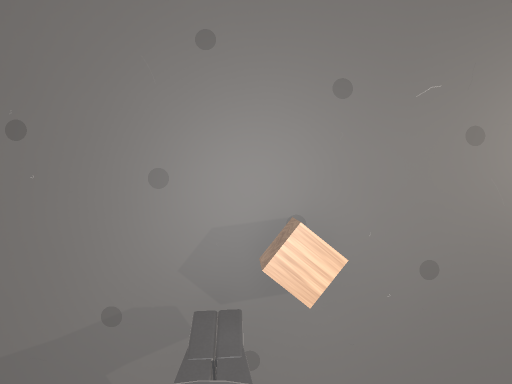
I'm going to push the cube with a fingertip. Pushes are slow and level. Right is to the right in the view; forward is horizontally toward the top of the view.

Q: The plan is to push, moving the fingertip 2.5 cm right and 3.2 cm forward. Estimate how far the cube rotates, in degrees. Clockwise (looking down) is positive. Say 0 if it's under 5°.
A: 50

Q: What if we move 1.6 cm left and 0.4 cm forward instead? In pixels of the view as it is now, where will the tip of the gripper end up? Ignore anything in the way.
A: [174, 313]

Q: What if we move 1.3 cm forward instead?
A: [218, 289]

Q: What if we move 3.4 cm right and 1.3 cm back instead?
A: [312, 359]

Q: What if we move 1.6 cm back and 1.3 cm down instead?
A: [220, 351]
